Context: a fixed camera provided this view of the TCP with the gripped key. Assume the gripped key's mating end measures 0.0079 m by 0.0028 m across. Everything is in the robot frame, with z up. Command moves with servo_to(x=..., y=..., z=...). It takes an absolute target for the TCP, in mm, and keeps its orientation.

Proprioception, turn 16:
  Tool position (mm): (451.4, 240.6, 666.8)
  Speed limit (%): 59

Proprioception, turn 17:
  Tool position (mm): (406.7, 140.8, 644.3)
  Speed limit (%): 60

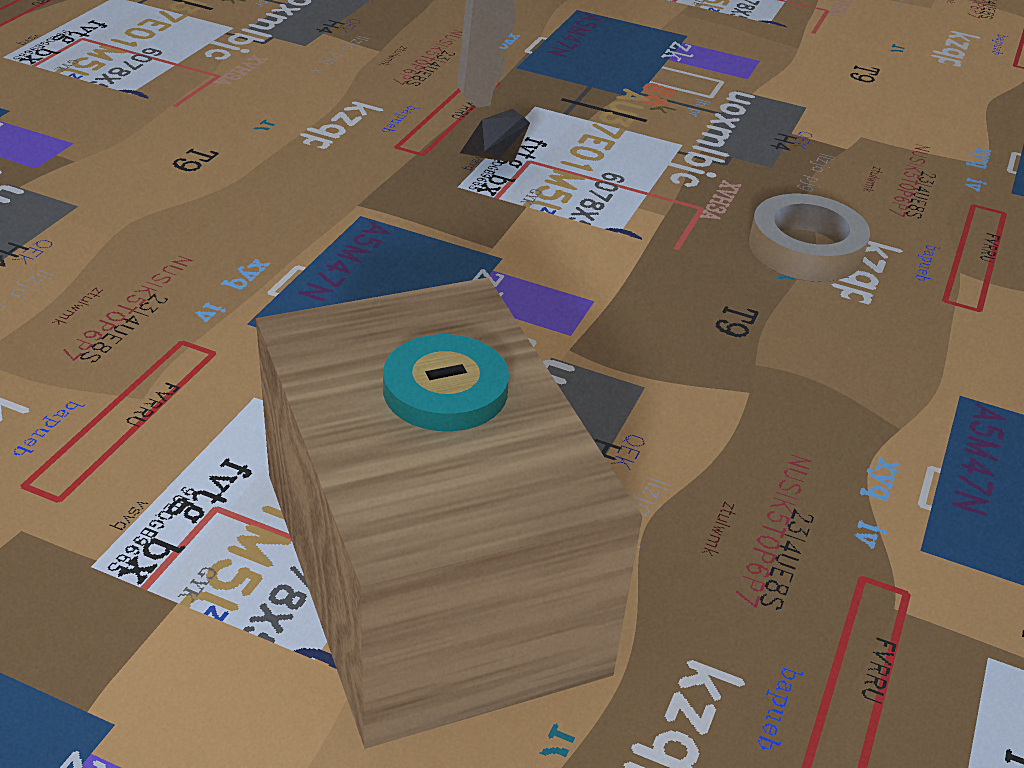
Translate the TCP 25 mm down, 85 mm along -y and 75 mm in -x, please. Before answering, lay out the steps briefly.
Now at (406.7, 140.8, 644.3)
Move by (-75.0, -85.0, -25.0)
x: 406.7 - 75.0 = 331.7
y: 140.8 - 85.0 = 55.8
z: 644.3 - 25.0 = 619.3
Answer: servo_to(x=331.7, y=55.8, z=619.3)
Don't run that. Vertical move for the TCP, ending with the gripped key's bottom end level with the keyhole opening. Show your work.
Now at (406.7, 140.8, 644.3)
Move by (0.0, 0.0, -66.8)
x: 406.7 + 0.0 = 406.7
y: 140.8 + 0.0 = 140.8
z: 644.3 - 66.8 = 577.5
Answer: servo_to(x=406.7, y=140.8, z=577.5)
